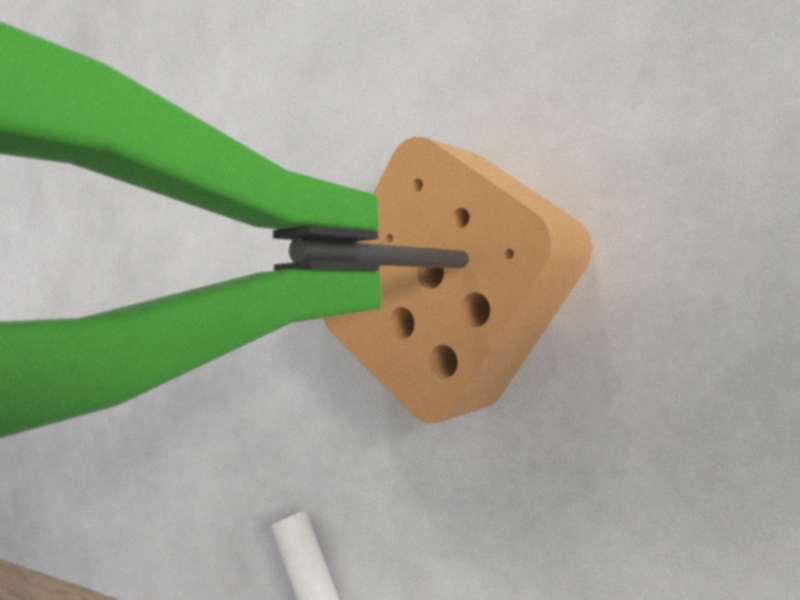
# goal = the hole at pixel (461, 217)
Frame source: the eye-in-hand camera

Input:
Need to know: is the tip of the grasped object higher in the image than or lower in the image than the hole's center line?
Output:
Lower

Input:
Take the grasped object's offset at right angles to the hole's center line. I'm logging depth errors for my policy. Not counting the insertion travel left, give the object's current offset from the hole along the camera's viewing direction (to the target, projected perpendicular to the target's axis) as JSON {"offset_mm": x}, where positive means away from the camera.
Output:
{"offset_mm": -3.5}

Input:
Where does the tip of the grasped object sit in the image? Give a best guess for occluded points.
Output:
(461, 259)

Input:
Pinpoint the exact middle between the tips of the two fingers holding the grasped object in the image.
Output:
(360, 253)

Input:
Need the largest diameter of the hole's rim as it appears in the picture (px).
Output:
21 px

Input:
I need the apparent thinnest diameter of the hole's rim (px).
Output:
17 px

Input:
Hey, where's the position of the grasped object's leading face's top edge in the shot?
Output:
(462, 250)

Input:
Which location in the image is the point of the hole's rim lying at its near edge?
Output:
(469, 218)

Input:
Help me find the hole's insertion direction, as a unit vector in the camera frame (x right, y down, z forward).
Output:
[0.60, -0.03, 0.80]

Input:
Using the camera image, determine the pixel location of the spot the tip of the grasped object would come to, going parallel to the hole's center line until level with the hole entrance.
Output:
(466, 259)
